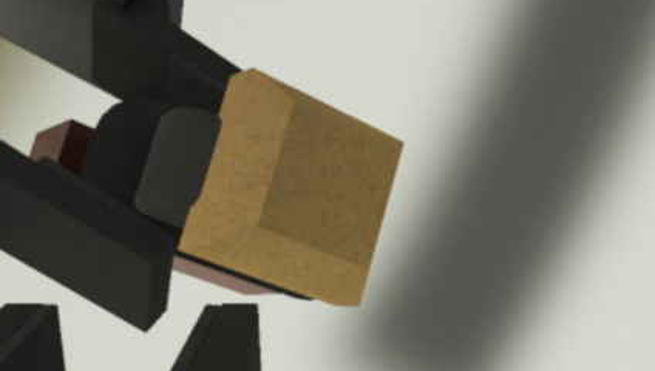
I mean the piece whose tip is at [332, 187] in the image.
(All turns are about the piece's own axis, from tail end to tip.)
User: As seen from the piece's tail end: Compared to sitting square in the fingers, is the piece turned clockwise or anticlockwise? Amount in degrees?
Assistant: clockwise, 31.6°

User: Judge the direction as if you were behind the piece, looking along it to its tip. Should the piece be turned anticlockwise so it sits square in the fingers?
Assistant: yes

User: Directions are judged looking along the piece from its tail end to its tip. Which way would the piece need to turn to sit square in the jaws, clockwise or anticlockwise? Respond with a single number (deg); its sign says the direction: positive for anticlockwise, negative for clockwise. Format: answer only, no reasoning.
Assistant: 31.6

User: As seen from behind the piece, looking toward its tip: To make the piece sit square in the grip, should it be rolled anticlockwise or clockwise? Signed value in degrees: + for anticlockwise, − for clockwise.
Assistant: 31.6
